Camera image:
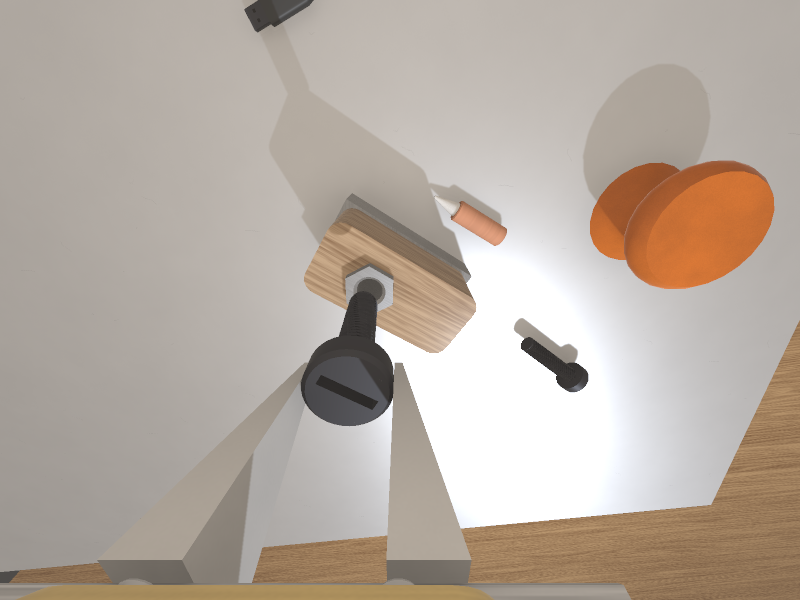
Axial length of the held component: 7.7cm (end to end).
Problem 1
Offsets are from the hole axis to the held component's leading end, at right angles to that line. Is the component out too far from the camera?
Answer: No

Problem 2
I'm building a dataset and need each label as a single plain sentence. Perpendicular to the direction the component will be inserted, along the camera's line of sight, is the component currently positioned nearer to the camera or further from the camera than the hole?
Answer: It is positioned nearer to the camera.

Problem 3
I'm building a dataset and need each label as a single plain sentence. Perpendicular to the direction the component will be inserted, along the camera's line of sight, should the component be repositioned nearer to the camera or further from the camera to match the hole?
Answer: It should be repositioned further from the camera.

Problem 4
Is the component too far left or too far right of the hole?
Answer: left

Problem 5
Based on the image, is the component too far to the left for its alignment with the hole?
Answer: Yes

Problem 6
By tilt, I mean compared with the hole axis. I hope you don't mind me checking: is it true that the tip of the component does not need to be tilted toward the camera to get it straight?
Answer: No
